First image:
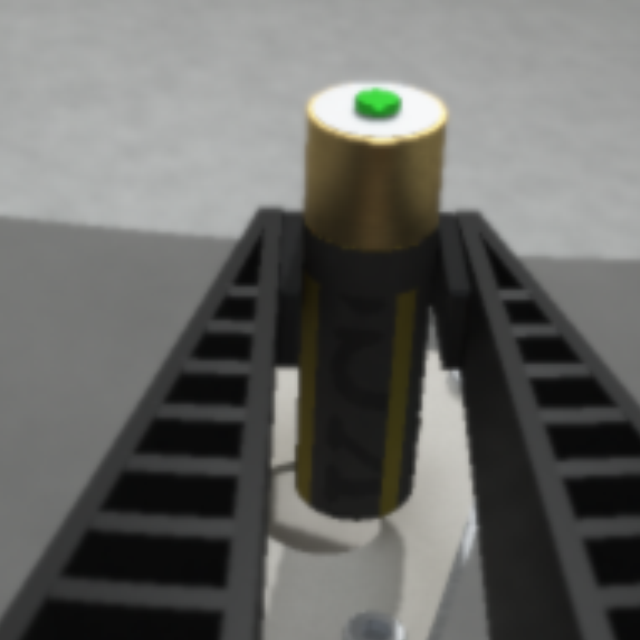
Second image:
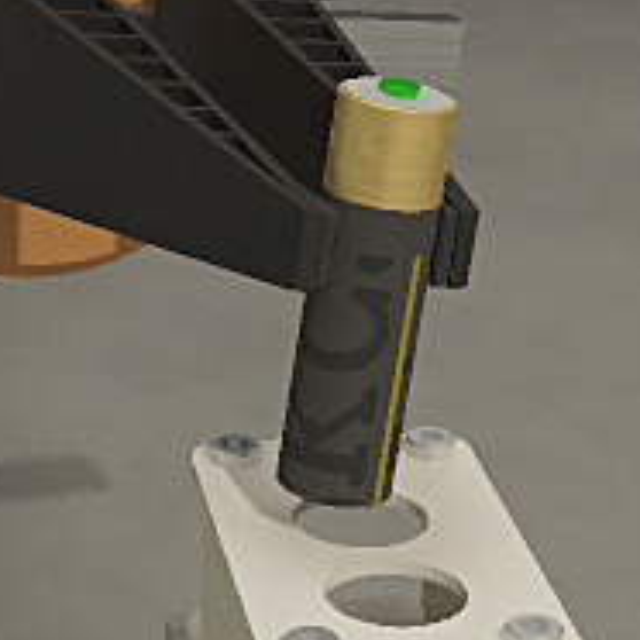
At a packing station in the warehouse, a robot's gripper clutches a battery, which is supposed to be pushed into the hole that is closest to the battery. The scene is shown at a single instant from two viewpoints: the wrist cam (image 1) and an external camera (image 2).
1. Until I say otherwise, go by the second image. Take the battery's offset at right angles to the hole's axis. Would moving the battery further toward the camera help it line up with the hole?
No

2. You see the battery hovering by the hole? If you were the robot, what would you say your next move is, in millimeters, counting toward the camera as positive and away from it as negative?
-1.6 mm

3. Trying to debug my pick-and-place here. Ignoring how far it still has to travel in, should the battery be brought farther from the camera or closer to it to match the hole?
Farther

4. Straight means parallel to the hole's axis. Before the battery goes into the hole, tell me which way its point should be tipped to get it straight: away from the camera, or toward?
Away

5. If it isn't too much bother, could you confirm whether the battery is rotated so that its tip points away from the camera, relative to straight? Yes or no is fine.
No

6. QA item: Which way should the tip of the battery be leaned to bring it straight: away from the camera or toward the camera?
The tip should be leaned 3° away from the camera.

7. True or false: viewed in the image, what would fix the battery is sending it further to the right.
True

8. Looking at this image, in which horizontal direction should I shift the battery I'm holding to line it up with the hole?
To the right.

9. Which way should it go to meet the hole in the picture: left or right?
Right

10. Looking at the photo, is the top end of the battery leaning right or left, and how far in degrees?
Right, 6°
